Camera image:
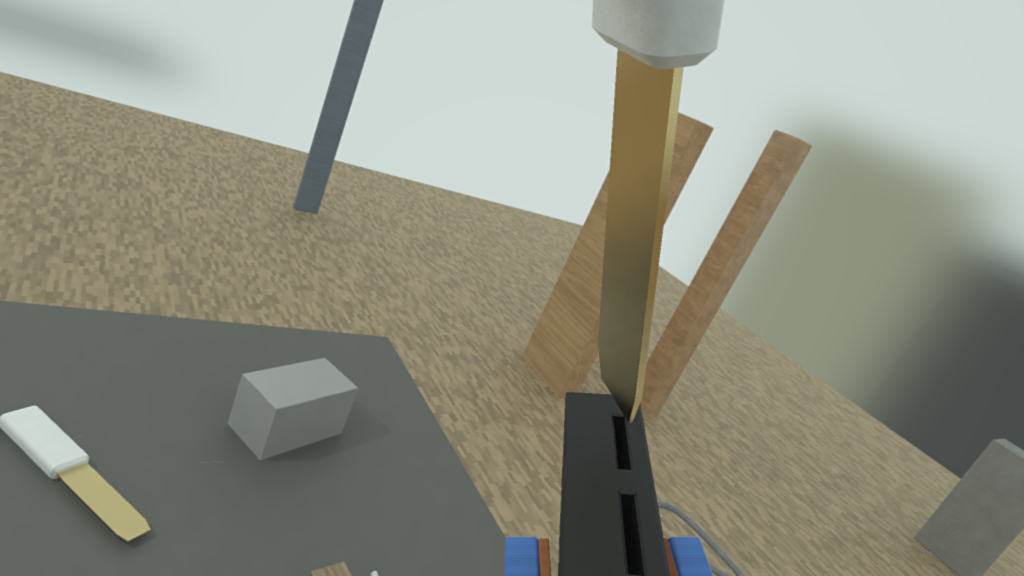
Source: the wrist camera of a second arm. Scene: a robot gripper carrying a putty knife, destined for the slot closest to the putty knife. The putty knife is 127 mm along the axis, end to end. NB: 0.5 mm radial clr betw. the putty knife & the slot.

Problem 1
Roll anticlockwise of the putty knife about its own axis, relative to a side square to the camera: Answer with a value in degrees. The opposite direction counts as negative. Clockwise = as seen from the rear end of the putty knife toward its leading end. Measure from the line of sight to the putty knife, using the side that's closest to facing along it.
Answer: 27.9

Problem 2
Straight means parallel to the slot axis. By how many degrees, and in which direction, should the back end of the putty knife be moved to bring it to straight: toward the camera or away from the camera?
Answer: 12.9°, away from the camera

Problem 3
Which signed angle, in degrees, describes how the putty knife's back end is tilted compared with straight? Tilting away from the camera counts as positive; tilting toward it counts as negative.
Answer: -12.9°

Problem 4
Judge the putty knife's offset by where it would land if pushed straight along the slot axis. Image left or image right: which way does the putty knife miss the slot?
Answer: Image left

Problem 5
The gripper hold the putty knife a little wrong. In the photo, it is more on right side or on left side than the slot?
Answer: Left side

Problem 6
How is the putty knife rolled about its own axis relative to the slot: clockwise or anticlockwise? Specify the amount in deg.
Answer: 21.9° anticlockwise

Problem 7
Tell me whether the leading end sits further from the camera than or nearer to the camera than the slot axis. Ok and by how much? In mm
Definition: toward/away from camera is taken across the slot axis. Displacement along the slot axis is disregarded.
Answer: 1.1 mm further

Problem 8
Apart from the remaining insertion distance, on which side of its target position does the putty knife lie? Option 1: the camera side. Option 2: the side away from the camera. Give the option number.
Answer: 2
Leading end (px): (615, 399)
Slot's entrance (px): (621, 439)
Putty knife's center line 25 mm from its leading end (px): (625, 296)
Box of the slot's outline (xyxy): [613, 414, 631, 468]
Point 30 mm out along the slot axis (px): (633, 302)
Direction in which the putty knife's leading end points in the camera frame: [0.03, 0.83, 0.56]
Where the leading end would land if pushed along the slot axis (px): (613, 435)
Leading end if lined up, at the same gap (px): (624, 403)
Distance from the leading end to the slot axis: 2.1 mm
